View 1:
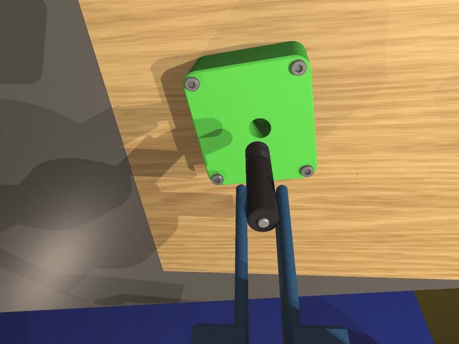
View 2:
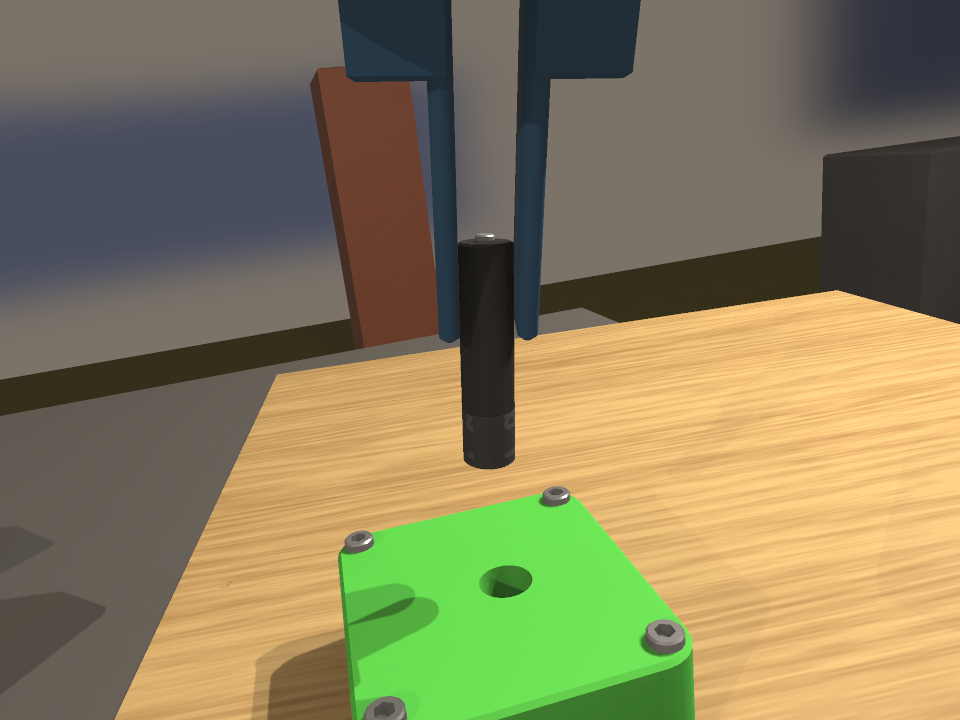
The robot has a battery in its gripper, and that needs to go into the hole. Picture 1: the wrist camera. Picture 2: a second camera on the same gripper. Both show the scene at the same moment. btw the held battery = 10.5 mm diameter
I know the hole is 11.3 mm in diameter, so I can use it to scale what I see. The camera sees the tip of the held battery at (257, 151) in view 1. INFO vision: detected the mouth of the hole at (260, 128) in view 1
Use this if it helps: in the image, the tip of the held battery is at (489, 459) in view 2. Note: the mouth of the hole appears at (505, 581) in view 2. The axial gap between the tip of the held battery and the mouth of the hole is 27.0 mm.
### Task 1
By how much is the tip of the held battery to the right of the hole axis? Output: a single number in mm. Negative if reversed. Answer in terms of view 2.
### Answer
-0.3

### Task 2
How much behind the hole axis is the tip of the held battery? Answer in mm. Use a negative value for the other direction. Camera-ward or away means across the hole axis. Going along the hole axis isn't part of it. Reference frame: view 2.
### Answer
2.6
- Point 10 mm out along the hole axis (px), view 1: (259, 137)
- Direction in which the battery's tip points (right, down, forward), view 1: [0.01, -0.57, 0.82]
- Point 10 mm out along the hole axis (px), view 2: (500, 539)
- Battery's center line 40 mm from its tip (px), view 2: (485, 262)
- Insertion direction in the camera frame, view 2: [0.11, 0.95, 0.28]
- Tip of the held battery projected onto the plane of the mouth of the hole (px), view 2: (503, 573)
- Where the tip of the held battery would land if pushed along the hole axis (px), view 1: (259, 123)

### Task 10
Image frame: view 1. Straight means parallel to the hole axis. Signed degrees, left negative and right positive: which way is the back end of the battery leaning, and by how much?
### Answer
+5°

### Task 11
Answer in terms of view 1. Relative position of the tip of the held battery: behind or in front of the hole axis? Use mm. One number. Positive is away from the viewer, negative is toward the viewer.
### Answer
-2.6

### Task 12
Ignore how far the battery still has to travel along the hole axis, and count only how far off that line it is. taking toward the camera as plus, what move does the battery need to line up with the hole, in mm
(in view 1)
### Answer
-2.6 mm
